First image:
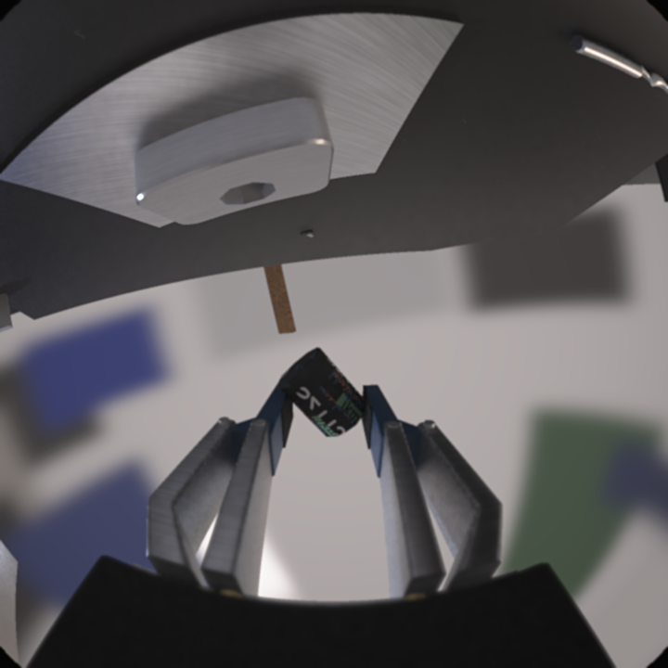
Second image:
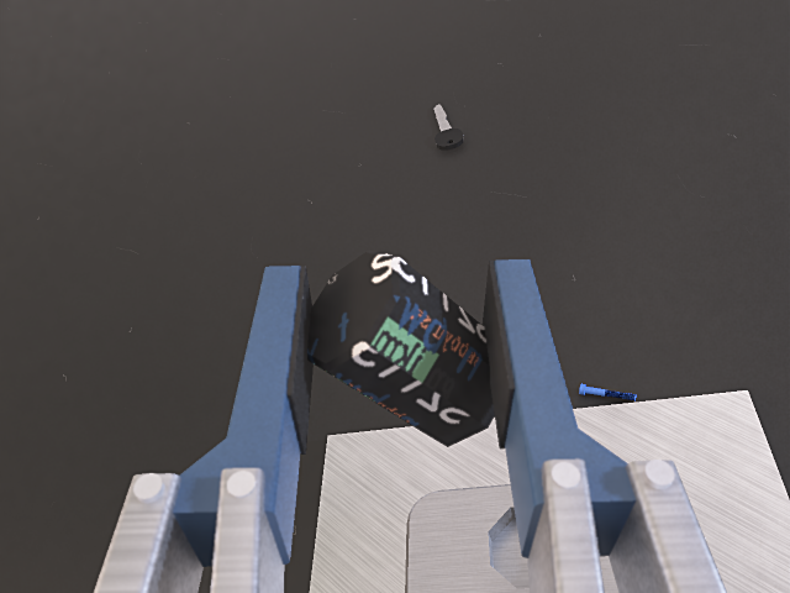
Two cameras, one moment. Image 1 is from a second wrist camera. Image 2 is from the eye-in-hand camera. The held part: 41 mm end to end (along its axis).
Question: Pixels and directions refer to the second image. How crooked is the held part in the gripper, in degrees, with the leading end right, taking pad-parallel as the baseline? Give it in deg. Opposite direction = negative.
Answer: 40
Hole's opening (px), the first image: x=248, y=194
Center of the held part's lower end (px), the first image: x=297, y=364
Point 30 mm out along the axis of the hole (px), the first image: x=258, y=247
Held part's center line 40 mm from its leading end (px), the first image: x=345, y=417
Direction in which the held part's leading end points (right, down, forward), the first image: [-0.64, -0.76, -0.15]
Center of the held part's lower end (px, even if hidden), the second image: x=465, y=390
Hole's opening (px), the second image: x=530, y=545
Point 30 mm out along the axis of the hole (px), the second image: x=520, y=504
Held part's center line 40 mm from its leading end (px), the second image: x=351, y=308
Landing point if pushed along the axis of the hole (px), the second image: x=512, y=547
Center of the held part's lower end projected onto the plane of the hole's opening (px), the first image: x=259, y=191
